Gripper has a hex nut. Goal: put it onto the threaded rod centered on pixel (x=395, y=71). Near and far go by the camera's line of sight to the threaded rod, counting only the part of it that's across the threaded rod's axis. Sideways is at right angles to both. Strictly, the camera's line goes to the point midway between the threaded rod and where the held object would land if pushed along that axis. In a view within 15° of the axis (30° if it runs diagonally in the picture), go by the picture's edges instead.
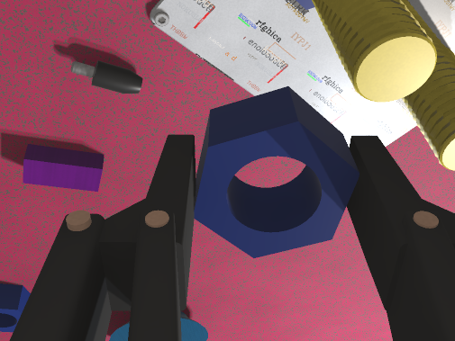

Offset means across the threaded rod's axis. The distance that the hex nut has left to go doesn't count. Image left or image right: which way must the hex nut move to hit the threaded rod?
Image right

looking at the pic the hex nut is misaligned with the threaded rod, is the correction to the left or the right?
to the right

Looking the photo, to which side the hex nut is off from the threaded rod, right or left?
Left

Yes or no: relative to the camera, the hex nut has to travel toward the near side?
Yes

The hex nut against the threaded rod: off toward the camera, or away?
away

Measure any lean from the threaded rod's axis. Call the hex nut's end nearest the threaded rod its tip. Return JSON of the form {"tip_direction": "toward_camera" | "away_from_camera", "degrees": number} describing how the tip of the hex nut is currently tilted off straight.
{"tip_direction": "away_from_camera", "degrees": 15.0}

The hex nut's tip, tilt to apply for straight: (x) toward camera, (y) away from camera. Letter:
x

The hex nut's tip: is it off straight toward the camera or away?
Away, by 15.0°.
